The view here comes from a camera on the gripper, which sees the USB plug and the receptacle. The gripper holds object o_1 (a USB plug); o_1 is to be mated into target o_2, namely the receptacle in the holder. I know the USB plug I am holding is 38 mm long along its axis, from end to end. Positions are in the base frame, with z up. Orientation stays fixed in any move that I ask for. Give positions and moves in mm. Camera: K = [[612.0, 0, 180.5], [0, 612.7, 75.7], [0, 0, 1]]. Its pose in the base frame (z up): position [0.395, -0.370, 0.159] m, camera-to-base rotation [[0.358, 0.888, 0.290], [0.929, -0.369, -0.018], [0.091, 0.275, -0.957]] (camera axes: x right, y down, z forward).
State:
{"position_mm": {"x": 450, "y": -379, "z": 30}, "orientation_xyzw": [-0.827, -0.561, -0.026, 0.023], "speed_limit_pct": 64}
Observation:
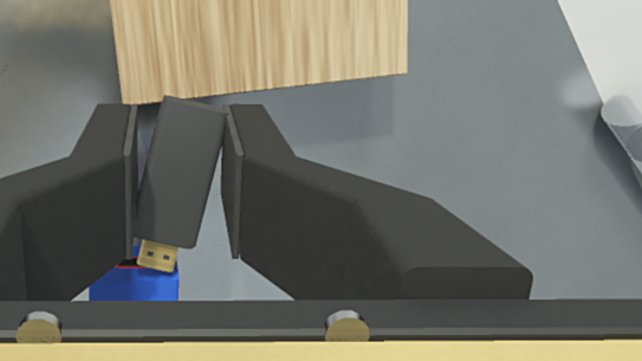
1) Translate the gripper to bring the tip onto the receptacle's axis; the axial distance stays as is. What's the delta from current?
{"x": -2, "y": -4, "z": -7}
